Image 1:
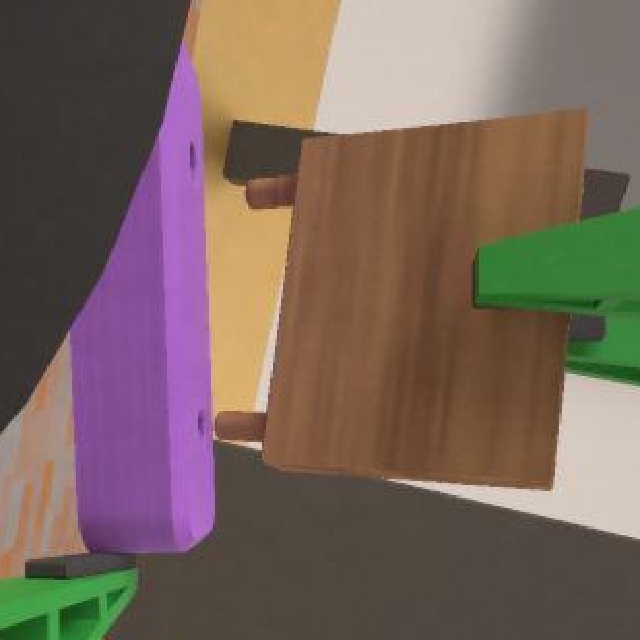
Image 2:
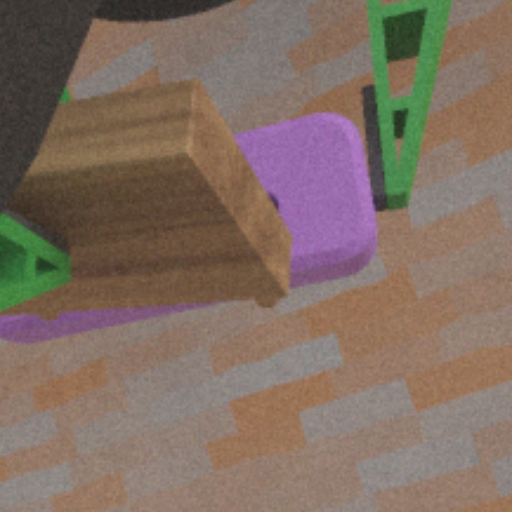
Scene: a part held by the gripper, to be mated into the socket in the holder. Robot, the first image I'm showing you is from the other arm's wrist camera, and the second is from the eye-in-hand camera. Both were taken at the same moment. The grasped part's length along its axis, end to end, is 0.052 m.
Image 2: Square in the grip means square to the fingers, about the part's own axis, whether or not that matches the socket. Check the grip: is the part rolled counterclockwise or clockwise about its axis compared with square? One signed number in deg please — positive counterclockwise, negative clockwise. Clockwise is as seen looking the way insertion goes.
1
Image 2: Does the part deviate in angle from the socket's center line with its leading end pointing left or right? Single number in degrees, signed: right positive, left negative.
8
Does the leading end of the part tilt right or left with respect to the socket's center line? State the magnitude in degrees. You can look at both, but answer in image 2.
8 degrees right
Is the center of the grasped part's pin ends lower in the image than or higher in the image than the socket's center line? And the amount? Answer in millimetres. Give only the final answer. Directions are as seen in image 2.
12.7 mm lower
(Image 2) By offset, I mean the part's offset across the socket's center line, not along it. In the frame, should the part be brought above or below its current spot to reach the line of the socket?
Above
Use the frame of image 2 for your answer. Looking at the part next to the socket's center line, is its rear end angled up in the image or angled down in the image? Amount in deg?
13 degrees up
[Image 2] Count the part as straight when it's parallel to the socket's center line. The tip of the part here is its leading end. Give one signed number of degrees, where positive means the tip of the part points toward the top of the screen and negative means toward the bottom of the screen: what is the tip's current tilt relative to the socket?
-13
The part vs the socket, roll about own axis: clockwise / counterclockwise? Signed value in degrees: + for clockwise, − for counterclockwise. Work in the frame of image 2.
10
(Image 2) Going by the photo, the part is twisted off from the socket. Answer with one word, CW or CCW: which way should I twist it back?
CCW
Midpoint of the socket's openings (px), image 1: [198, 297]
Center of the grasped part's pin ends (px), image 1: [233, 308]
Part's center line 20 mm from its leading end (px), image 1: [349, 306]
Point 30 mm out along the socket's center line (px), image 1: [396, 282]
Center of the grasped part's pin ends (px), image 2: [154, 302]
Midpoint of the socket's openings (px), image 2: [148, 236]
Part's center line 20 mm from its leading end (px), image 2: [104, 255]
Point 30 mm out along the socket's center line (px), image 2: [92, 190]
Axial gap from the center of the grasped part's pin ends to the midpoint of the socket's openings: 3.8 mm
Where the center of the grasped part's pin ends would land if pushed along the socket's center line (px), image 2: [160, 306]
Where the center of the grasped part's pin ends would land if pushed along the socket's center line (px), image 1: [211, 310]
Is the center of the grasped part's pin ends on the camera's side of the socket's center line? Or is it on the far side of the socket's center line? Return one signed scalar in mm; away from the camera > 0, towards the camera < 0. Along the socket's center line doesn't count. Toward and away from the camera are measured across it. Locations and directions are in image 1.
12.7
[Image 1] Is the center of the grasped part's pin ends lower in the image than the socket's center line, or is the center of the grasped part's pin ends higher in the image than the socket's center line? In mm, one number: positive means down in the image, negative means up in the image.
2.2
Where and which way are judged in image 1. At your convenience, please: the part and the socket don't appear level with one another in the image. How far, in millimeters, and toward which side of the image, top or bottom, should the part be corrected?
Toward the top, 2.2 mm
